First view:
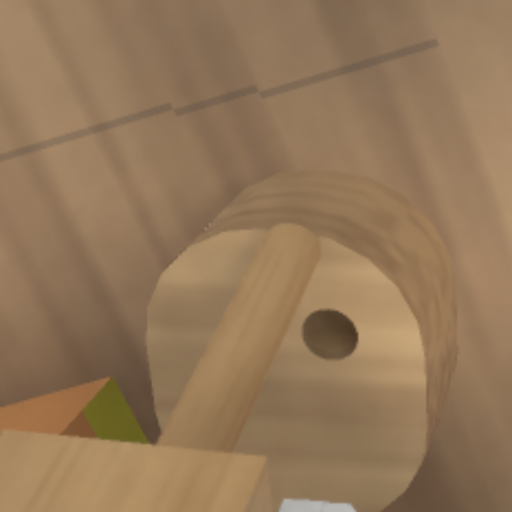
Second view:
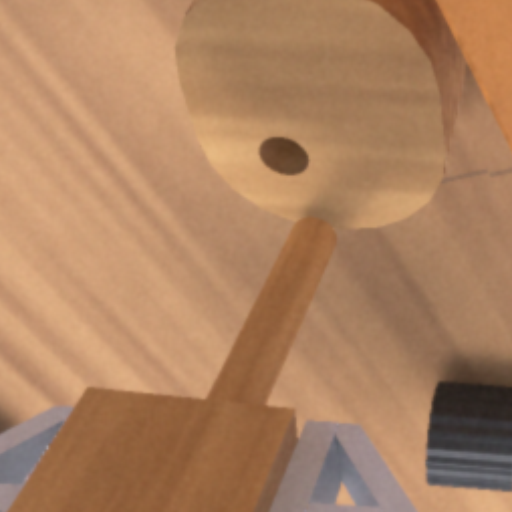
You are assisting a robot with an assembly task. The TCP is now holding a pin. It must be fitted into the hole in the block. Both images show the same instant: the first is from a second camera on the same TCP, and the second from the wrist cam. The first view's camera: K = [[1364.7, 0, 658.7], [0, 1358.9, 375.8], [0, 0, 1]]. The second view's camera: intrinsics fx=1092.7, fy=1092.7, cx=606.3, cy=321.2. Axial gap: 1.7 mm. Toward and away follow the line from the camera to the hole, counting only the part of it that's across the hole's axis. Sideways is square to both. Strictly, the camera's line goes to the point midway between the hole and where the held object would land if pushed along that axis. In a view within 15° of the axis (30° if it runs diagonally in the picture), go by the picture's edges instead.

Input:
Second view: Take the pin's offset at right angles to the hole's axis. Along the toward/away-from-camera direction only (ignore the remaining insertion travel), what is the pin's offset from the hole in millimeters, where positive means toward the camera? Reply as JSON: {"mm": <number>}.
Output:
{"mm": -7.4}

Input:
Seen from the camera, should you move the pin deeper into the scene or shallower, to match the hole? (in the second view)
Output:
Shallower

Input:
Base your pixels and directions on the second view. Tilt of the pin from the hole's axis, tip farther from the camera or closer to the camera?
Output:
Farther

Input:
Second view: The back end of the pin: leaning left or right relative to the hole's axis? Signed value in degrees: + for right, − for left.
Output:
-5

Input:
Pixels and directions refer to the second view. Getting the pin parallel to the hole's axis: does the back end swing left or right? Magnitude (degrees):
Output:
Right, 5°

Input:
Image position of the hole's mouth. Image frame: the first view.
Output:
(329, 334)

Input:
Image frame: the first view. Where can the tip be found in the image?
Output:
(293, 244)

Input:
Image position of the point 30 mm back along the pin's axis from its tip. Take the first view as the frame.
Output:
(176, 487)

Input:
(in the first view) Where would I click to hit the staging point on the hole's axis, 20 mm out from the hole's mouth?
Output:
(260, 447)

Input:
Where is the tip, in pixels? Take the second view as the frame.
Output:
(315, 233)

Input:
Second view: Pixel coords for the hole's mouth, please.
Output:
(284, 156)

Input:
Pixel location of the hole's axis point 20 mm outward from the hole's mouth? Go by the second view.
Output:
(228, 304)

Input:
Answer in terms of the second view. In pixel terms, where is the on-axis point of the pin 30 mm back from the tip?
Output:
(223, 430)

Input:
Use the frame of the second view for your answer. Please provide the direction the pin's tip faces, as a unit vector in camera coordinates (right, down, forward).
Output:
[0.04, -0.61, 0.79]

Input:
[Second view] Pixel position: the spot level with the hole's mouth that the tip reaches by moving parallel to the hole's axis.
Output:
(319, 222)

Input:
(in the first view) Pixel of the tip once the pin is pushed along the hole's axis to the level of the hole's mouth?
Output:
(299, 237)
